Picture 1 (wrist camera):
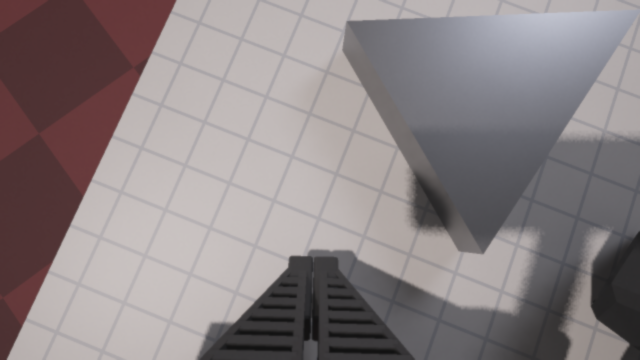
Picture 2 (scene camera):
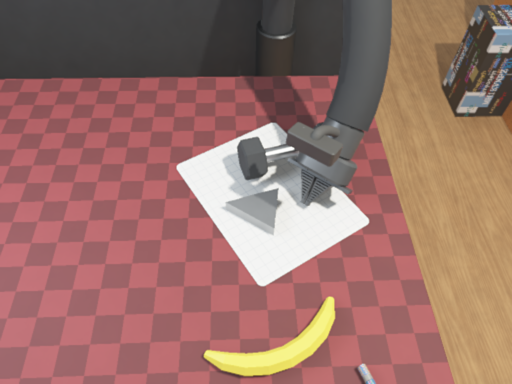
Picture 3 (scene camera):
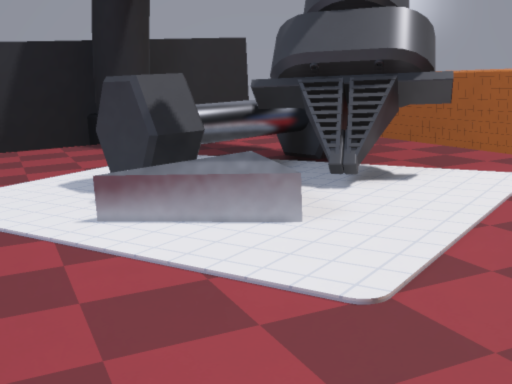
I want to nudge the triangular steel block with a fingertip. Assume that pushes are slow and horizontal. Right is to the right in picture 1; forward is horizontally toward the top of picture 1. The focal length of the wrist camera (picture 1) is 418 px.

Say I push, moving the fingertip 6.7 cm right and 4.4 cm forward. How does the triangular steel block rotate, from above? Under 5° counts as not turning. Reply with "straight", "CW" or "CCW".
CCW

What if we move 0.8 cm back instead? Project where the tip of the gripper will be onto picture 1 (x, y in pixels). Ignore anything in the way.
(313, 294)

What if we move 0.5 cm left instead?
(295, 267)
